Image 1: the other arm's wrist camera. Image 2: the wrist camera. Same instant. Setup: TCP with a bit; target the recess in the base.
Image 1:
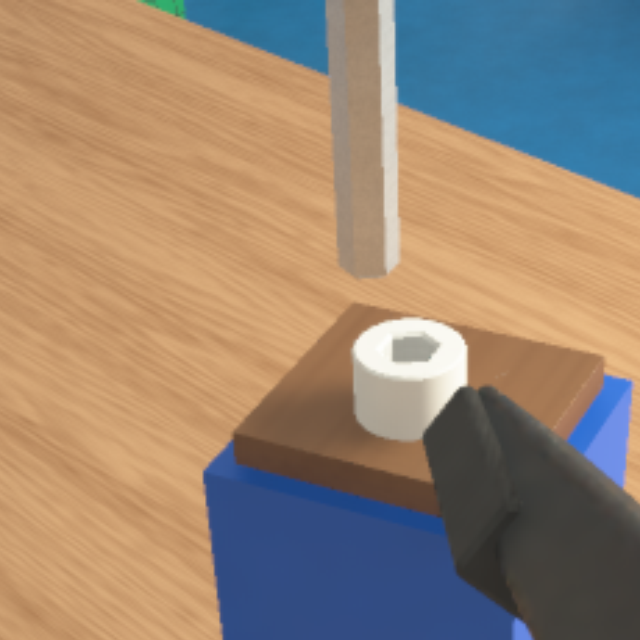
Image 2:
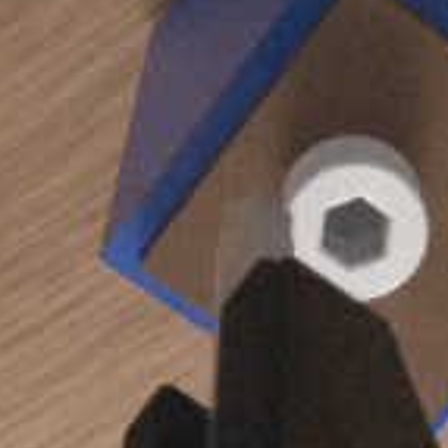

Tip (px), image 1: (369, 266)
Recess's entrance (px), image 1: (408, 346)
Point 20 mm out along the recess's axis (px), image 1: (406, 219)
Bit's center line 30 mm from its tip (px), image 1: (361, 40)
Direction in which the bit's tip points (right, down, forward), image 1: [0.06, 0.74, 0.67]
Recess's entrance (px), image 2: (355, 232)
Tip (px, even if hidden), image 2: (255, 227)
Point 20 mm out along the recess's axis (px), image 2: (364, 295)
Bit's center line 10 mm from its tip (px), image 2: (255, 260)
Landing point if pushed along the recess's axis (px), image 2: (255, 170)
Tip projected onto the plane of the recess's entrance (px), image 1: (373, 394)
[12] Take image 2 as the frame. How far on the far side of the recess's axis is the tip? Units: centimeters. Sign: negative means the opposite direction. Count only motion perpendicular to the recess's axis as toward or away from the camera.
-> -0.81
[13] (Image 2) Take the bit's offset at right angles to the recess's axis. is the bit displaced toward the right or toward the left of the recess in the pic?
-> toward the left
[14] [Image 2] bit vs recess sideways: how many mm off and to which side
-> 10.5 mm, left
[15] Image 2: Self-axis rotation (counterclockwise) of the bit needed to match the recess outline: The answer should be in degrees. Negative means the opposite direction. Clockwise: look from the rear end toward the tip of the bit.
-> 0
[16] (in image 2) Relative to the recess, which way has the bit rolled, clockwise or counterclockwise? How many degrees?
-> 0°
